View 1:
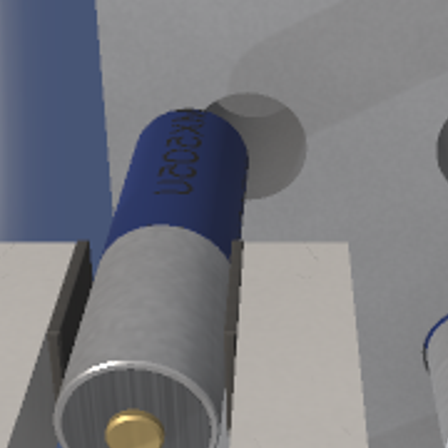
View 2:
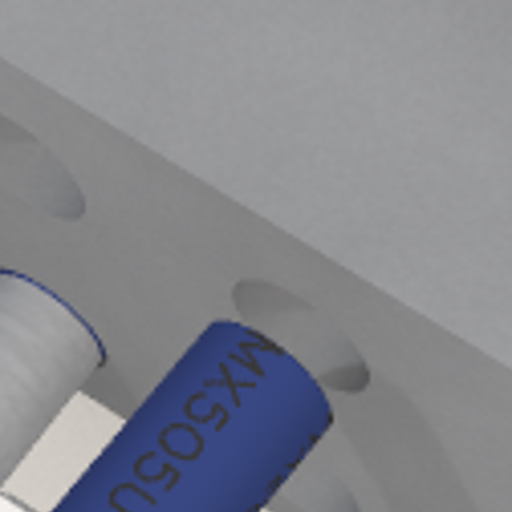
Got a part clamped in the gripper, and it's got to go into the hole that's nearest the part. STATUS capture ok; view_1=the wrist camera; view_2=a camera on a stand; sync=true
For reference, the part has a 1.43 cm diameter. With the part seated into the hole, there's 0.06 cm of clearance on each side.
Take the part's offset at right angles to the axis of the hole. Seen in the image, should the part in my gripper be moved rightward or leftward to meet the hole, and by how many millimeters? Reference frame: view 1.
Rightward, 7.0 mm
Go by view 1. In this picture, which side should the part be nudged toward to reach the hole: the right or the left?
It should be nudged toward the right.
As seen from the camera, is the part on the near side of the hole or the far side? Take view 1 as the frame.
near
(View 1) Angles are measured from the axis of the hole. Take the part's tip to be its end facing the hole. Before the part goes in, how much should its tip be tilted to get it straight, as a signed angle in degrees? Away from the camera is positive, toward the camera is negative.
+2.1°
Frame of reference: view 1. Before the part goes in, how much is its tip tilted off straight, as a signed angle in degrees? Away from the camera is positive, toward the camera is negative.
-2.1°
